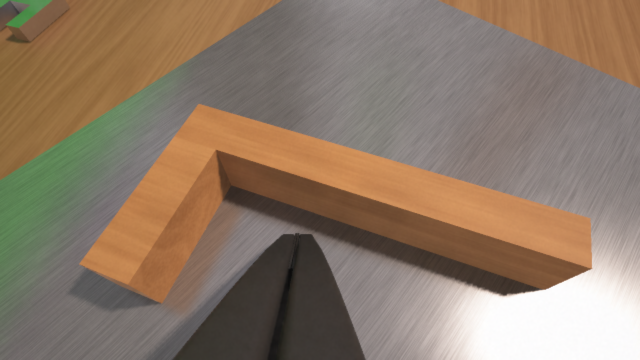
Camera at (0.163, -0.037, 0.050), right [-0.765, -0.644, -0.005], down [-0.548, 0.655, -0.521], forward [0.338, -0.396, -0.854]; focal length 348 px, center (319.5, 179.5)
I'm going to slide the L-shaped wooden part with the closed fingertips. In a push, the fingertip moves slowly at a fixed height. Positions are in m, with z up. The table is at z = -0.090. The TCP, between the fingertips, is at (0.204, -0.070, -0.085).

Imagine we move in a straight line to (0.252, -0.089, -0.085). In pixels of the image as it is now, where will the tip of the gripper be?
(249, 154)

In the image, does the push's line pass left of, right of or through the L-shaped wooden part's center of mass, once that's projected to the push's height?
Left of it

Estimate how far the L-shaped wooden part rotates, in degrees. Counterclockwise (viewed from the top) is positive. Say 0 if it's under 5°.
-10
